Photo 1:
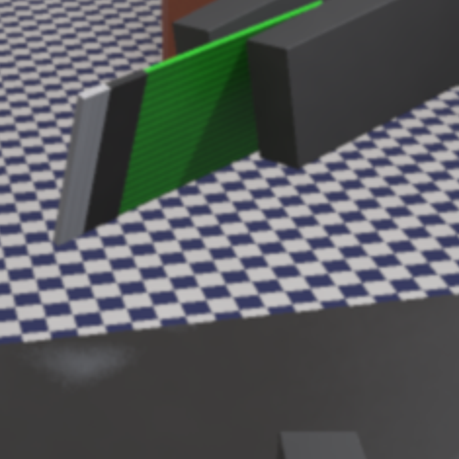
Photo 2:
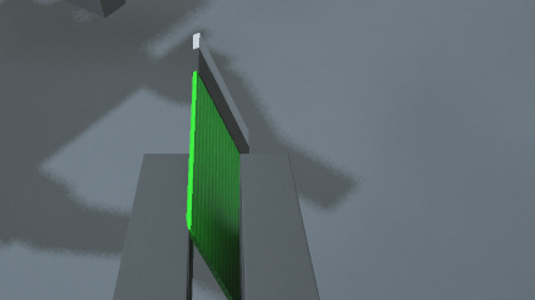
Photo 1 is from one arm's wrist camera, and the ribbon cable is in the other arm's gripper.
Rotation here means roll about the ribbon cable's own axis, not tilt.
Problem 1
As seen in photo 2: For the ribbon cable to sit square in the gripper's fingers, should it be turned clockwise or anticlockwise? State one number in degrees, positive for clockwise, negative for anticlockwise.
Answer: +22
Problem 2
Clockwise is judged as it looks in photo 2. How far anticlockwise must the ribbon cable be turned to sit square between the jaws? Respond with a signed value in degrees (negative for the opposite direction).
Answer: -22
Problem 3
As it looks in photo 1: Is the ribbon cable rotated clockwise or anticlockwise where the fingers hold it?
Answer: Clockwise
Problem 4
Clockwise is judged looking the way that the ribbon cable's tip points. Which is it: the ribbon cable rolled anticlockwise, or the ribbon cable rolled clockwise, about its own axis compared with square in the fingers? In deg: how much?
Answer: Anticlockwise, 22 degrees
